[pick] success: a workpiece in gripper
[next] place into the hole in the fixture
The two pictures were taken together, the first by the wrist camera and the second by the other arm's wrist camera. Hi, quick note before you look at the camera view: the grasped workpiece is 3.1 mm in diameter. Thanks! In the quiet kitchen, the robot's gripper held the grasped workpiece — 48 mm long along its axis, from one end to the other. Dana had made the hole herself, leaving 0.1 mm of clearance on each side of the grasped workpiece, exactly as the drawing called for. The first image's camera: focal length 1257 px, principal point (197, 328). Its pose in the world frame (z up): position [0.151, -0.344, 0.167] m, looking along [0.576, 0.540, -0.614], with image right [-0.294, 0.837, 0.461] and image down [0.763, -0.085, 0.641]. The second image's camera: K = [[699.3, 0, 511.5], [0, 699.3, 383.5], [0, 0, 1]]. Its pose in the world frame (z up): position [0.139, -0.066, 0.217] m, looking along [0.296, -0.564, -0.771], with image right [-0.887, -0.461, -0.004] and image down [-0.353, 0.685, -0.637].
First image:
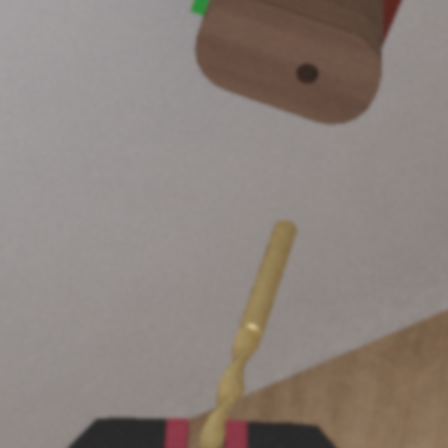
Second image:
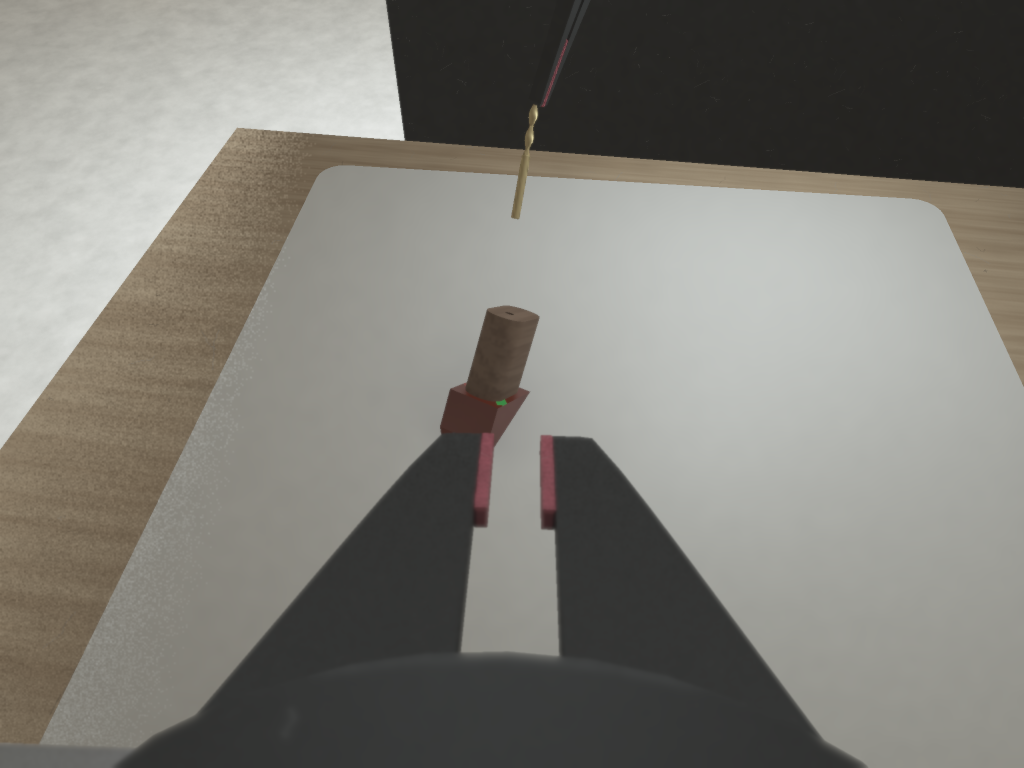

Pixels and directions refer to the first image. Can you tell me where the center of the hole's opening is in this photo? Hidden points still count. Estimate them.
(307, 73)

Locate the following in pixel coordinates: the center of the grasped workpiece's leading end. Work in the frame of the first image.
(285, 227)

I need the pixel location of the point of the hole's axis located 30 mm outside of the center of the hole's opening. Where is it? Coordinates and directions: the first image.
(293, 167)

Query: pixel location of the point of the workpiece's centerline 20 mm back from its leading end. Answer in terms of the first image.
(252, 325)

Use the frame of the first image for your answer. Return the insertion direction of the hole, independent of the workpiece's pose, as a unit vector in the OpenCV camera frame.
[0.13, -0.57, 0.81]

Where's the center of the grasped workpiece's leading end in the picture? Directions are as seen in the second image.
(515, 218)

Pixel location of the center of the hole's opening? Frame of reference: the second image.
(509, 313)

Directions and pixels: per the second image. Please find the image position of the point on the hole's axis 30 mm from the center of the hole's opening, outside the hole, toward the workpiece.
(532, 232)

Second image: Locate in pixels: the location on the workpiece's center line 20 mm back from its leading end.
(525, 160)

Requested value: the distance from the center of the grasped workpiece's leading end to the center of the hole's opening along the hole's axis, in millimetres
33

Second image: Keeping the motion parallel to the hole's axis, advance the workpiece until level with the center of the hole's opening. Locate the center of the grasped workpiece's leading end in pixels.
(490, 307)

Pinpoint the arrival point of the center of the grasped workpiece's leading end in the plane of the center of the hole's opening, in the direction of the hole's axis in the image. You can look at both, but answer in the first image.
(301, 118)

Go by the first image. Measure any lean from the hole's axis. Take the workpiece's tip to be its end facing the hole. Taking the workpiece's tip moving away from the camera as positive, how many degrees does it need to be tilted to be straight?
7°

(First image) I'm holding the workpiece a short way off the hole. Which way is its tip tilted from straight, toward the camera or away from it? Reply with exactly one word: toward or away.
toward

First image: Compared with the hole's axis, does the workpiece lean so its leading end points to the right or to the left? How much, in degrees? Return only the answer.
6° right

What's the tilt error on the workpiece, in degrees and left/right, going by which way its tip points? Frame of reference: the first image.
6° right

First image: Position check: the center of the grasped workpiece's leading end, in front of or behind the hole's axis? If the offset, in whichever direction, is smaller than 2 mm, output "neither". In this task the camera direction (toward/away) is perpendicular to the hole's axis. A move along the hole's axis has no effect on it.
behind

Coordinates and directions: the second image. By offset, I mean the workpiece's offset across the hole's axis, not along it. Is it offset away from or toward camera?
Away

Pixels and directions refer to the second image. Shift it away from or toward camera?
Toward
